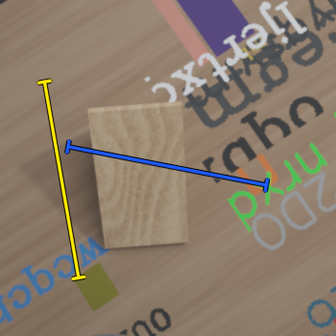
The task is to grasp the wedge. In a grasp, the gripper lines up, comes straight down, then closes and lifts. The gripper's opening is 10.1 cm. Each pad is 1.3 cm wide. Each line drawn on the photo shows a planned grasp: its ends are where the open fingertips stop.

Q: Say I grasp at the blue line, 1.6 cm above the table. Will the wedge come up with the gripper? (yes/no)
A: yes
